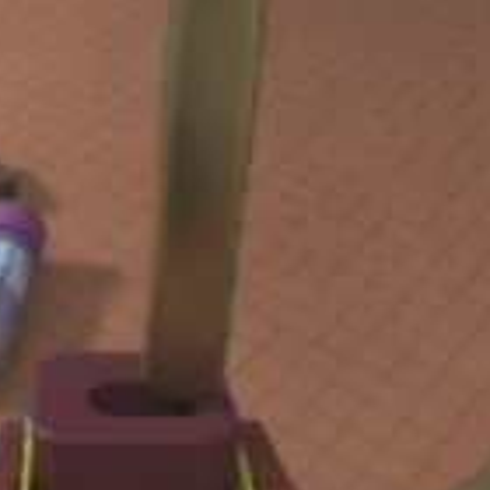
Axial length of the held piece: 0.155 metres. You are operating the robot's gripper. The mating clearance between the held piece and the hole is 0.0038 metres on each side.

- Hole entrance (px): (149, 398)
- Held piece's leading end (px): (180, 394)
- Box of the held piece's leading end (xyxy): [155, 388, 205, 400]
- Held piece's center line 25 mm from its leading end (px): (192, 260)
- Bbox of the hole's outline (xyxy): [85, 381, 214, 417]
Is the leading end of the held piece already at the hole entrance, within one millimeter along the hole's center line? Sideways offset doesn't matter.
Yes
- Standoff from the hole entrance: 0.4 mm
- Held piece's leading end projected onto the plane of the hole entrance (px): (180, 396)
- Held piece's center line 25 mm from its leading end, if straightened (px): (188, 253)
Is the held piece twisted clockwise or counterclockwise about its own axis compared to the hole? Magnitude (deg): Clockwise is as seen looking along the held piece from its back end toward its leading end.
1° counterclockwise
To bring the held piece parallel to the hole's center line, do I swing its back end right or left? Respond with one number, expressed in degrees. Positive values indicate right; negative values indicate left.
-1
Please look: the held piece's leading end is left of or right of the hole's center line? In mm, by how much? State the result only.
5.3 mm right
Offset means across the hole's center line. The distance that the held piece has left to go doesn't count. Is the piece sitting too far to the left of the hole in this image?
No
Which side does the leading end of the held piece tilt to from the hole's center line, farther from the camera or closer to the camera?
Farther
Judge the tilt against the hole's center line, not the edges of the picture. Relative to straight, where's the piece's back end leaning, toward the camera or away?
It's leaning toward the camera.
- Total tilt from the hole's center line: 7°
